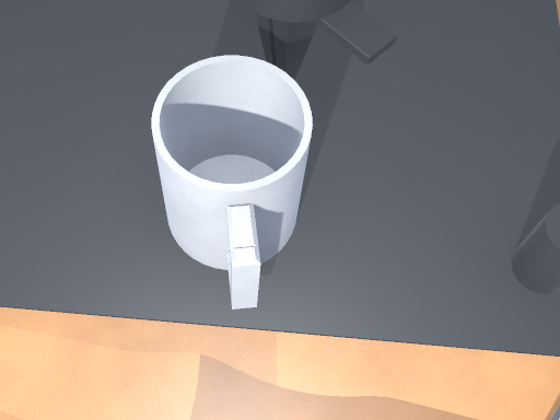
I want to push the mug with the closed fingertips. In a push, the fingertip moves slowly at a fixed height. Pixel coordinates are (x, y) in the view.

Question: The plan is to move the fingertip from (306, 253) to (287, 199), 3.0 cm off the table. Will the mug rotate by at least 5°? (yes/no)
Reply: yes
